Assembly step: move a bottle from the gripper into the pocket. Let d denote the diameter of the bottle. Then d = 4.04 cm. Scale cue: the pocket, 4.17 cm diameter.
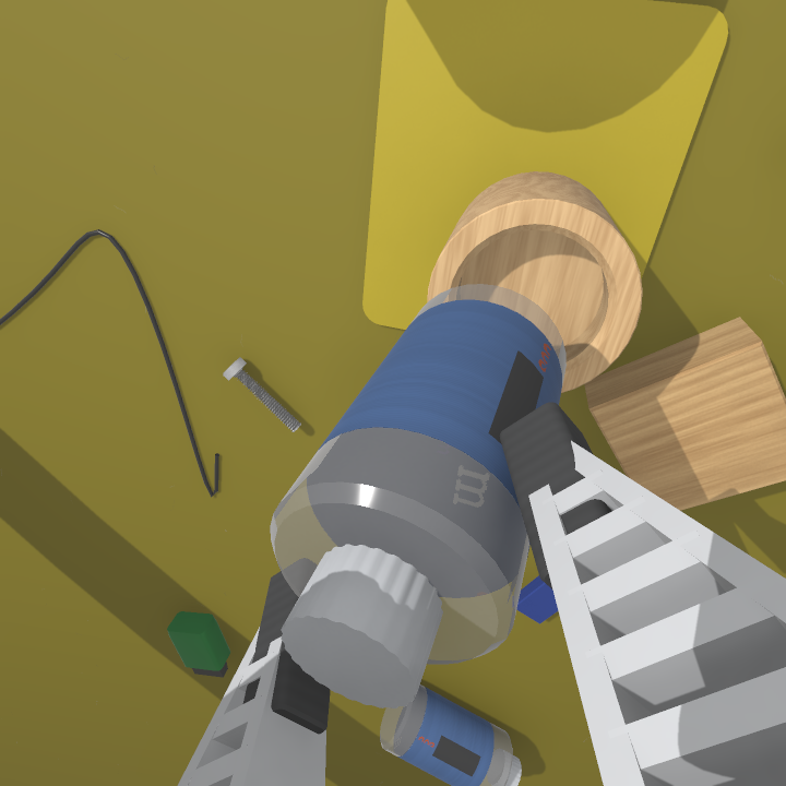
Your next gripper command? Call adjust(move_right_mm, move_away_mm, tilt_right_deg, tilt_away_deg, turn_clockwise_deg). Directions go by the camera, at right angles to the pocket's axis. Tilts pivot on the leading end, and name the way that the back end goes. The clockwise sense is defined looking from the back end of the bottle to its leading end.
adjust(10.5, -6.0, 8, -6, 0)
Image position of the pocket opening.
(529, 307)
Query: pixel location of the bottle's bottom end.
(485, 354)
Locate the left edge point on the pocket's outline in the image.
(455, 303)
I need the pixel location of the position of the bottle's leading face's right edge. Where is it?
(557, 365)
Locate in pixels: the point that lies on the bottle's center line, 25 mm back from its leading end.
(460, 410)
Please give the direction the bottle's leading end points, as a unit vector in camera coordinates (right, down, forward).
[0.35, -0.55, 0.76]
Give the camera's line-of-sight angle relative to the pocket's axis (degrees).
20
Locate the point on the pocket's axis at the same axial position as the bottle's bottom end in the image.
(529, 335)
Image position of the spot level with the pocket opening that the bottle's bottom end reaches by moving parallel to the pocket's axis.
(490, 325)
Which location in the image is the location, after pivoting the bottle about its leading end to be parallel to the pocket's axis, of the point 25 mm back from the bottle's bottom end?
(476, 403)
